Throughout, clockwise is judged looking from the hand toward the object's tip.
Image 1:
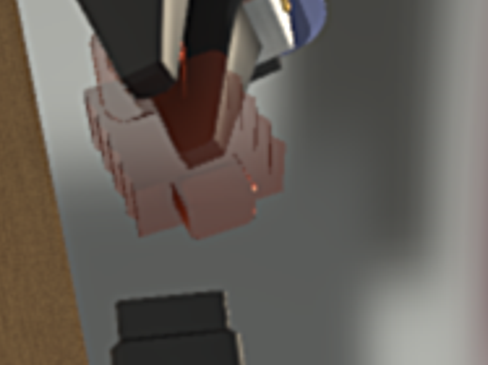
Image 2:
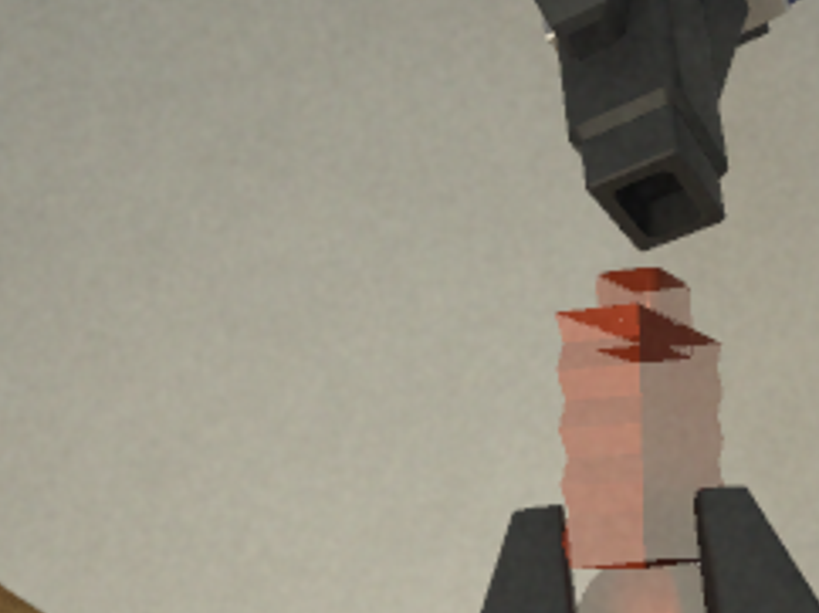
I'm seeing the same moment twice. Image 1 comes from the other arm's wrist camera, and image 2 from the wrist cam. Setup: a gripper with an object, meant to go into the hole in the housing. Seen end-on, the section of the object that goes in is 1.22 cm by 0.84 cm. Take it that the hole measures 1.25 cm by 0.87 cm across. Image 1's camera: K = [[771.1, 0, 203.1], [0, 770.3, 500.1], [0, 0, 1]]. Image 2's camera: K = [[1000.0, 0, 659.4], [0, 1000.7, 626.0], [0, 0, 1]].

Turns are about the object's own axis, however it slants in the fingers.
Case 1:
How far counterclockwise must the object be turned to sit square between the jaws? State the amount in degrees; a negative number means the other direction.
-26

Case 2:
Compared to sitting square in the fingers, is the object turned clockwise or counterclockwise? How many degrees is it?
26° counterclockwise
